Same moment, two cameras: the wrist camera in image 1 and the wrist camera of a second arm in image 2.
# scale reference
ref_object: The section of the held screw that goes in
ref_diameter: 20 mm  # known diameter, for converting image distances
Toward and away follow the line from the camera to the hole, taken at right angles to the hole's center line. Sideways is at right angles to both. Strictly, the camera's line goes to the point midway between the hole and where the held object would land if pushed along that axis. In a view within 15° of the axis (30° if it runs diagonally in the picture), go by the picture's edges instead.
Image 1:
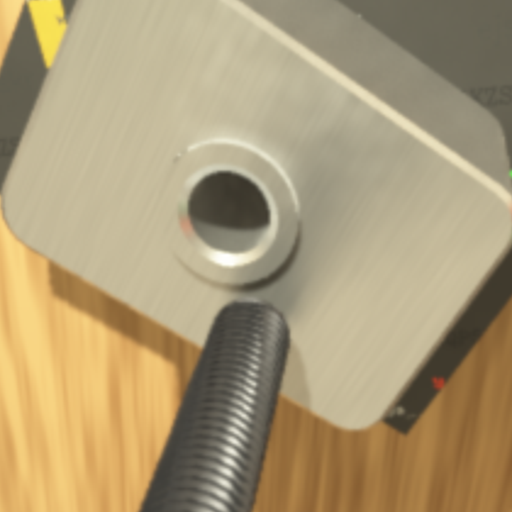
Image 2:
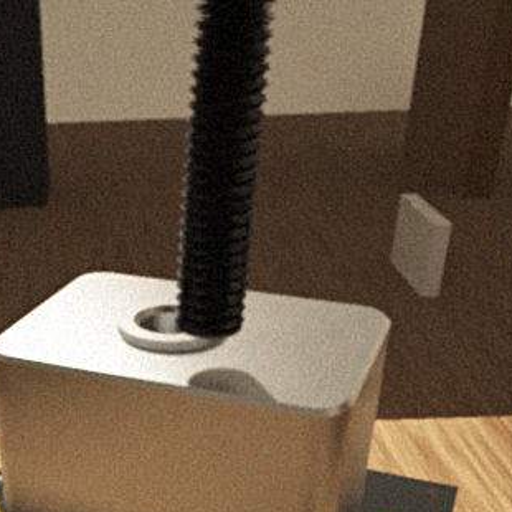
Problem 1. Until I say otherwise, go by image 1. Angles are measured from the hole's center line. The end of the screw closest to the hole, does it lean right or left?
It leans left.

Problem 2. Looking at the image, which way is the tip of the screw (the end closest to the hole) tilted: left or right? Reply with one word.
left

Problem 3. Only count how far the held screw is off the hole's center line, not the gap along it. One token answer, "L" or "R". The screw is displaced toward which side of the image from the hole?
R

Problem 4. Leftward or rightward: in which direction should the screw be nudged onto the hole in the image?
Leftward

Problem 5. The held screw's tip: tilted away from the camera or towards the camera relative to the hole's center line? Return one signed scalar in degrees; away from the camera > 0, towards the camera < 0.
1

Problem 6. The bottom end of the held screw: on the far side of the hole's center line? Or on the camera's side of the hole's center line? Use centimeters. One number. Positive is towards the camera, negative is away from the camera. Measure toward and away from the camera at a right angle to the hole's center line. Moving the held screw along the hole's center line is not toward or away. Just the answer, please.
-2.1

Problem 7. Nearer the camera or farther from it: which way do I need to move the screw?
Nearer the camera.
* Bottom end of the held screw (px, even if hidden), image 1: (252, 332)
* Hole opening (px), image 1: (227, 216)
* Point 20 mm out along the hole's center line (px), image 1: (211, 244)
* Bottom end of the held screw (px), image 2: (208, 326)
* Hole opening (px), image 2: (171, 318)
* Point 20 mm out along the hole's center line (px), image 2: (172, 256)
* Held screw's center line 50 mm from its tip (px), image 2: (223, 142)
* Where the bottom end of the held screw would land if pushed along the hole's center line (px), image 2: (207, 352)
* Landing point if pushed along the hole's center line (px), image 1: (257, 320)

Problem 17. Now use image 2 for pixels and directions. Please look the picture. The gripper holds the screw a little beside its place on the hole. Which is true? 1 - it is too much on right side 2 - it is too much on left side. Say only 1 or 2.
1

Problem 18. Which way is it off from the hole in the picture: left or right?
Right

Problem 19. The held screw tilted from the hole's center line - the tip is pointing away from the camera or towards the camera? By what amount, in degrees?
Towards, 1 degree
